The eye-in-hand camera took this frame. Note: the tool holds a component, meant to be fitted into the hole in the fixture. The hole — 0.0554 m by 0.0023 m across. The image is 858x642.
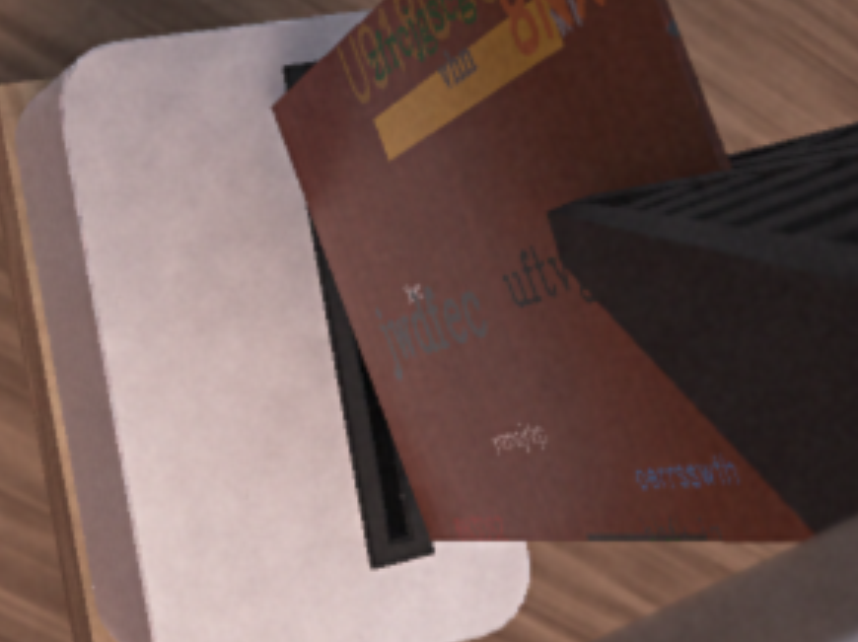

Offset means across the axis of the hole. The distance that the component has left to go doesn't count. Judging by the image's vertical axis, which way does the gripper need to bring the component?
Up
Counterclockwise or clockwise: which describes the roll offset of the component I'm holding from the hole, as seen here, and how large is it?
Counterclockwise, 9°.
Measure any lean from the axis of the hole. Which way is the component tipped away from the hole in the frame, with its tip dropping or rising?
dropping
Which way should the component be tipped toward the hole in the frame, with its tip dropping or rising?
rising
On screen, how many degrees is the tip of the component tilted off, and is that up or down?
7°, down
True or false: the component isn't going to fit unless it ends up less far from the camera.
False
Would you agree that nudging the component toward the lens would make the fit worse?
Yes
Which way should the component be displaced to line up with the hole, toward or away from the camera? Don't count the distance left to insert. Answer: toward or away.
away
